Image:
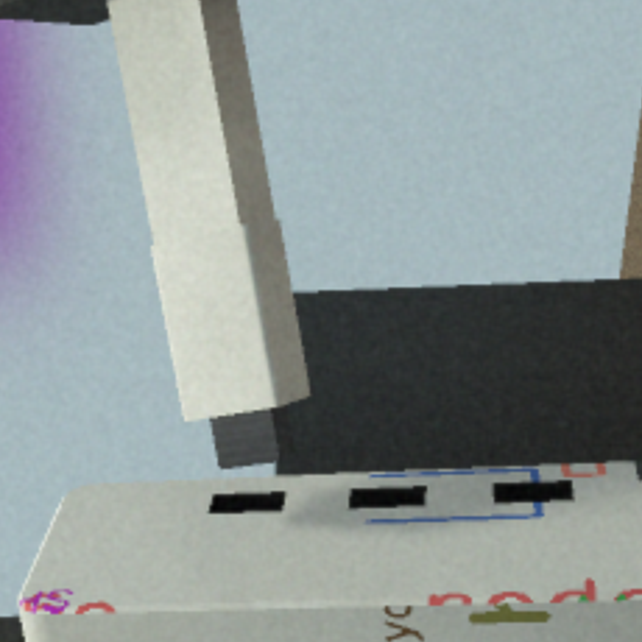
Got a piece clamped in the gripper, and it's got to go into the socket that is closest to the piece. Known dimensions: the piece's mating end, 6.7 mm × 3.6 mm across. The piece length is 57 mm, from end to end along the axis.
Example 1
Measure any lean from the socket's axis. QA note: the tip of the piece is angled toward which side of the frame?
Right
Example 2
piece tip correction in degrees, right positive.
-5.1
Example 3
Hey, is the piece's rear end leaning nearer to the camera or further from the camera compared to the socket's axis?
further
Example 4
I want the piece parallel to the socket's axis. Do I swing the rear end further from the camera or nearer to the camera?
nearer
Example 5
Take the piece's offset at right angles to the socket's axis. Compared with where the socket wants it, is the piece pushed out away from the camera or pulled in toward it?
Pulled in
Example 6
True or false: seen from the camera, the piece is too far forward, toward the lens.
True
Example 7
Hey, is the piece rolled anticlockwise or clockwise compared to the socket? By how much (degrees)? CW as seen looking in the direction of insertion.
clockwise, 18.6°
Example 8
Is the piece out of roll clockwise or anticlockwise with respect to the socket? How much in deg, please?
clockwise, 18.6°
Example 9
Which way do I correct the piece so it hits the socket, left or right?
left
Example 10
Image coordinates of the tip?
[257, 462]
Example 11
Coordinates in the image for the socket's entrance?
[247, 502]
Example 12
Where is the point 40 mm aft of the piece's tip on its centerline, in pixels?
[179, 36]
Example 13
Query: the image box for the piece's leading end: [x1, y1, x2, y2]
[219, 455, 296, 470]
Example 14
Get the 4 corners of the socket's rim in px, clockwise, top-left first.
[213, 494], [286, 491], [282, 511], [207, 514]
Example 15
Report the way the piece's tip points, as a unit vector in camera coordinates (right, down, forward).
[0.20, 0.96, 0.20]
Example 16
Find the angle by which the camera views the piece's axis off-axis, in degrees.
84.0°
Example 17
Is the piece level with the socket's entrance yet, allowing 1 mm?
no
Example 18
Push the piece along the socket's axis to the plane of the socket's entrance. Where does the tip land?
[263, 522]
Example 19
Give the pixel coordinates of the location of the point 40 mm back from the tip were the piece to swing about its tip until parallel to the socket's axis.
[218, 32]
